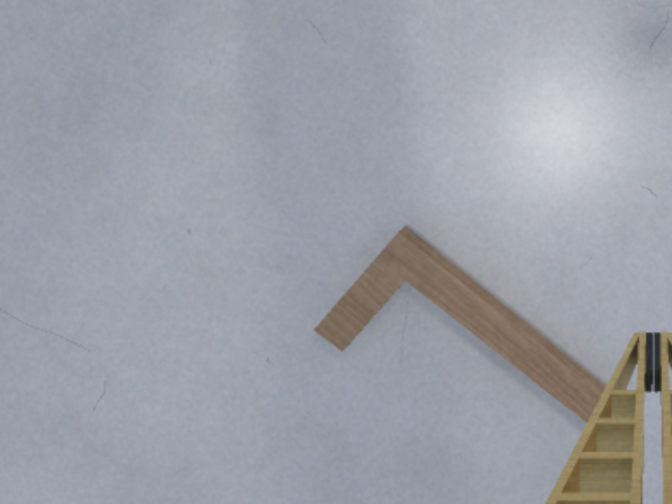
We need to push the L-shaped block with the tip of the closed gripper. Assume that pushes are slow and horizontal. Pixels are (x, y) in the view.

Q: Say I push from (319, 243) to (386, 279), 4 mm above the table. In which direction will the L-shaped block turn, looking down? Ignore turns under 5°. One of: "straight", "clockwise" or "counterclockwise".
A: straight
